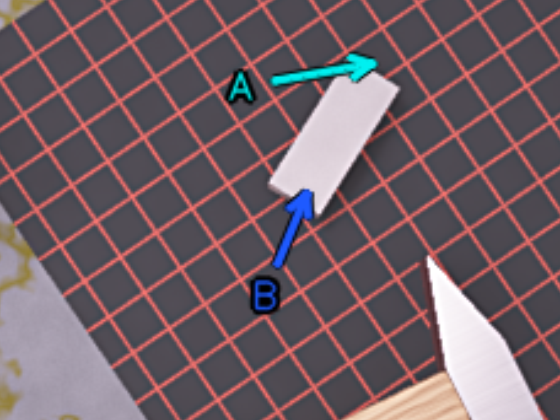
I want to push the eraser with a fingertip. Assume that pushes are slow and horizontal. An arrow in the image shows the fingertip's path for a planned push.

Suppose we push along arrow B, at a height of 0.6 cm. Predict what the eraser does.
It slides along with almost no turn.
